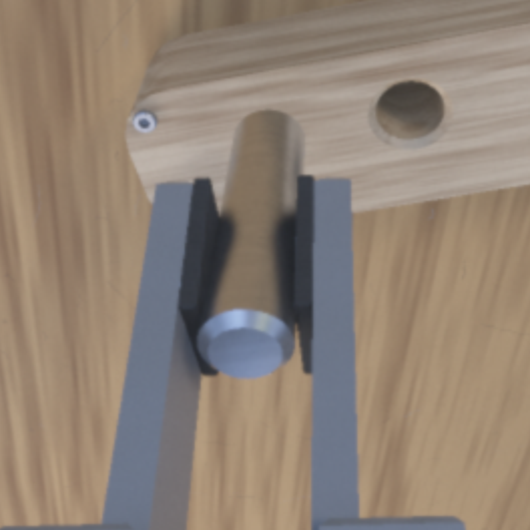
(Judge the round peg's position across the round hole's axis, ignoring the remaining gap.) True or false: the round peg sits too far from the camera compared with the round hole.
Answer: False
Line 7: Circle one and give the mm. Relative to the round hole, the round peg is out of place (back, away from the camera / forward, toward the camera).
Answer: Forward, toward the camera, 3 mm
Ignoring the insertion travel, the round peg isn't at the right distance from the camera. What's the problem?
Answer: It's too close to the camera.
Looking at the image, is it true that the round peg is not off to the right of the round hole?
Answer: Yes
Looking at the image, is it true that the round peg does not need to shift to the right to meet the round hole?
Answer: No
